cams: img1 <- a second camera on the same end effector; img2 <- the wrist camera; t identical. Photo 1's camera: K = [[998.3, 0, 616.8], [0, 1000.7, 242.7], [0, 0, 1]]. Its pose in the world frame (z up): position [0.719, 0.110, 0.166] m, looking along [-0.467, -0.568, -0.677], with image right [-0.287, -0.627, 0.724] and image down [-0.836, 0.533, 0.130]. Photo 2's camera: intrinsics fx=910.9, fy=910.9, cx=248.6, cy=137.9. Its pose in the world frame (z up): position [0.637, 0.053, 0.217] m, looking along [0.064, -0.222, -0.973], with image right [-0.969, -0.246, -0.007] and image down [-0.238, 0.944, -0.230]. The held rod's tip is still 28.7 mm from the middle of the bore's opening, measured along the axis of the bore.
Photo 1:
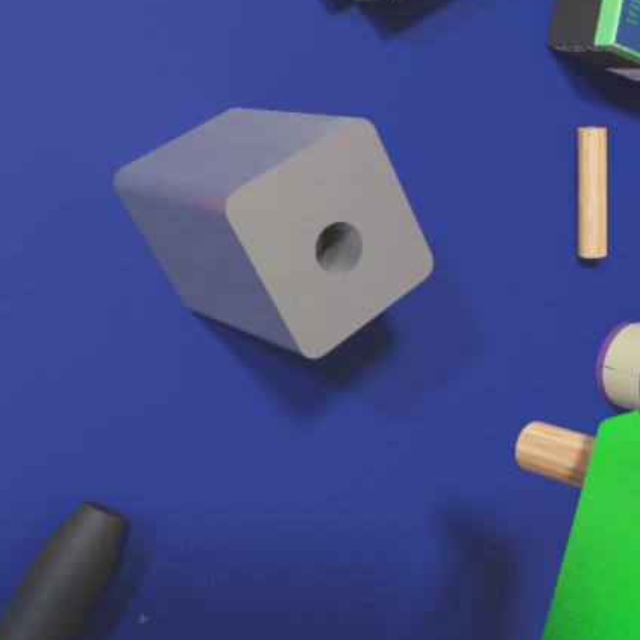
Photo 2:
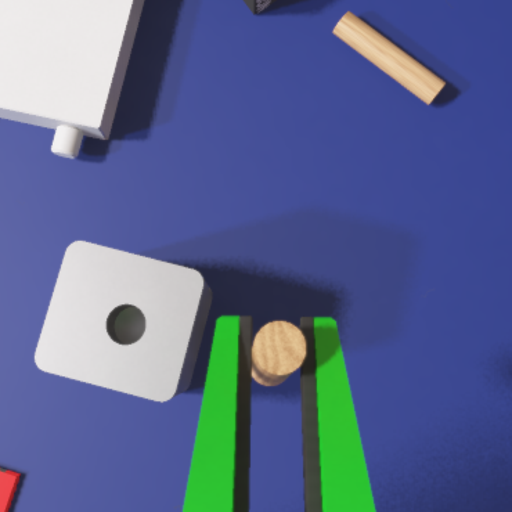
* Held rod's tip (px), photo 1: (533, 445)
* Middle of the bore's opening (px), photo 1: (339, 248)
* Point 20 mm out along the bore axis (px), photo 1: (420, 268)
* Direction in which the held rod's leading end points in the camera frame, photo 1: [-0.78, -0.09, 0.62]
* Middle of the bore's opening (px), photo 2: (126, 324)
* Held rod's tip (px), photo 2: (270, 364)
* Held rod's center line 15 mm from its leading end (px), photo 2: (274, 356)
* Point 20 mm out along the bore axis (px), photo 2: (109, 320)
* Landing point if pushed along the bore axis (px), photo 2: (267, 362)
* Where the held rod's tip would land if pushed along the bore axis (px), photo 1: (412, 397)

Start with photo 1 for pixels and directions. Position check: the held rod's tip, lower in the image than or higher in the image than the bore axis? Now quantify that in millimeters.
17.7 mm lower

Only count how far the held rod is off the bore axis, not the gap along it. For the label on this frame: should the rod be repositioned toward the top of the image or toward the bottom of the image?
Top

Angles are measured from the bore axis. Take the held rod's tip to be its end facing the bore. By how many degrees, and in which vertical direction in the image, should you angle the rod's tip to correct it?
4° up

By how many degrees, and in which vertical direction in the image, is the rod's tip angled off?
4° down

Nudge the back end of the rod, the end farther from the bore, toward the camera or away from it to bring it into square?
Toward the camera

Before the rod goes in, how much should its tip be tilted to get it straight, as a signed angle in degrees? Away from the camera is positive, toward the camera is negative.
+3°

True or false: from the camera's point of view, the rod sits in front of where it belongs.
False

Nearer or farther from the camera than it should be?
farther
